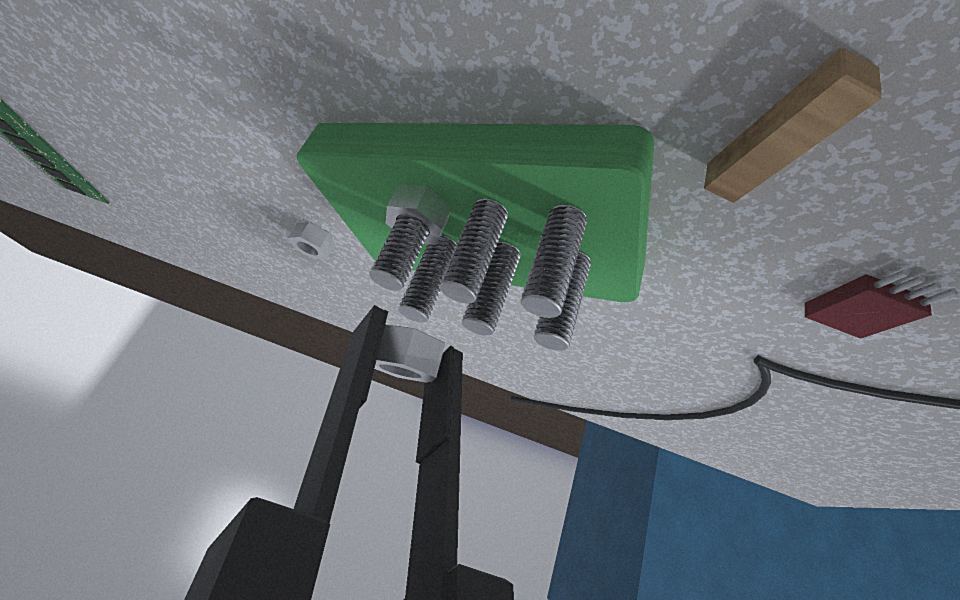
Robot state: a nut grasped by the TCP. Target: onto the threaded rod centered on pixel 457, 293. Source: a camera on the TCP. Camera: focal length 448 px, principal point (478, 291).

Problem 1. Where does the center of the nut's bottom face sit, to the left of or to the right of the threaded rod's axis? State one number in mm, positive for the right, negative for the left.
-7.7
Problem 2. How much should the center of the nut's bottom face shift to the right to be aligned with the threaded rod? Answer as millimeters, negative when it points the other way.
+7.7
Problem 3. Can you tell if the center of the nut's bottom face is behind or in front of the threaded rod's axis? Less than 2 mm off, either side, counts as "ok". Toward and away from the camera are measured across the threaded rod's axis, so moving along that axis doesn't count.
behind
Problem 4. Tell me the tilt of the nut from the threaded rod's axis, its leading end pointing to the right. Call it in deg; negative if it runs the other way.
-6.7
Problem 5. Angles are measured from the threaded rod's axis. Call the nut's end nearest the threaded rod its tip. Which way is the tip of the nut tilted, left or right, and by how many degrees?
Left, 6.7 degrees
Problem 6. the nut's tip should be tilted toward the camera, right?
no
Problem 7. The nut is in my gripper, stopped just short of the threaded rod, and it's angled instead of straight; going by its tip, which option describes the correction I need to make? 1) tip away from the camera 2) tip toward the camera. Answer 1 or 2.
1
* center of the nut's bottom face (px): (410, 337)
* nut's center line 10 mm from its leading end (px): (400, 370)
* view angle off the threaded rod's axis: 65.7°
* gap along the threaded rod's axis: 16.3 mm
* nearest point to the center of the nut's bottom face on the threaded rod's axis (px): (437, 342)
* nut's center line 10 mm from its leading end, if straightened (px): (396, 369)
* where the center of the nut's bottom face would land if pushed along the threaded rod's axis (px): (431, 289)
